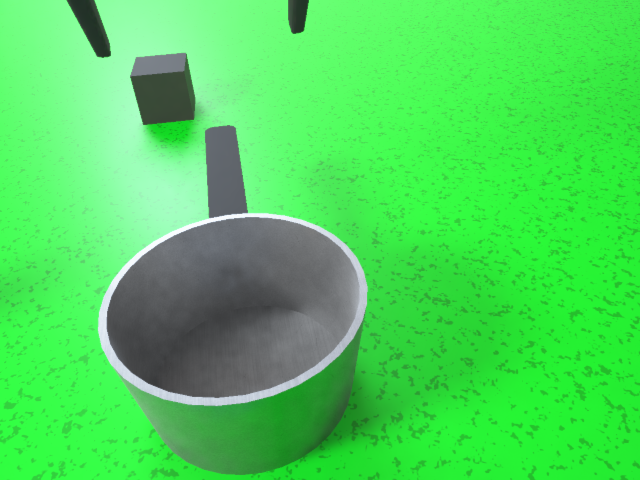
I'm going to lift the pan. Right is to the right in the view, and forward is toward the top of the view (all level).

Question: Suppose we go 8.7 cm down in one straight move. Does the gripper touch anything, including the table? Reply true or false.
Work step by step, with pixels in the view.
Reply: Path of the gripper's tip: (202, 38) to (227, 177)
Height above the table: 14.5 cm to 5.8 cm
Nothing is in the way.
Answer: false
